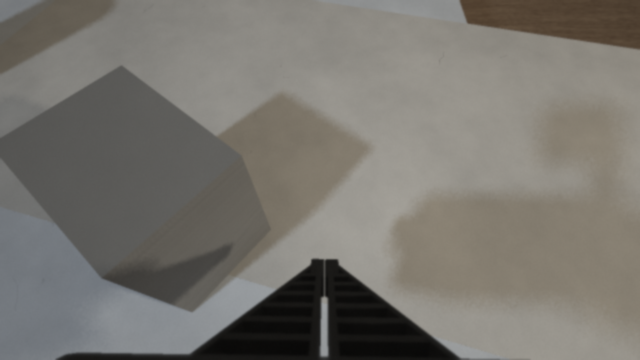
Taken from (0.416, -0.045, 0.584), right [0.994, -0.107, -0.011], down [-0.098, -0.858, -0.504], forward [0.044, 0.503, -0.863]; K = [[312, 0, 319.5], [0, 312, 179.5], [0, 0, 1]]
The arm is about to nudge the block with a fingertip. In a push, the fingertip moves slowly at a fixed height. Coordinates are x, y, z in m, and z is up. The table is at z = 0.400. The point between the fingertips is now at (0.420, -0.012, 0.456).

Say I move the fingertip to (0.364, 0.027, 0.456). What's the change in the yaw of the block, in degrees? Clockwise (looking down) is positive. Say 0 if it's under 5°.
0

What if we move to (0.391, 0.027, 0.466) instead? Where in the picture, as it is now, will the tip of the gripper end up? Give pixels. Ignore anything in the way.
(250, 180)

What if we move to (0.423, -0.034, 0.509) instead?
(352, 303)

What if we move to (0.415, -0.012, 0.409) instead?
(316, 292)

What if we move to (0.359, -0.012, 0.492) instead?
(126, 259)
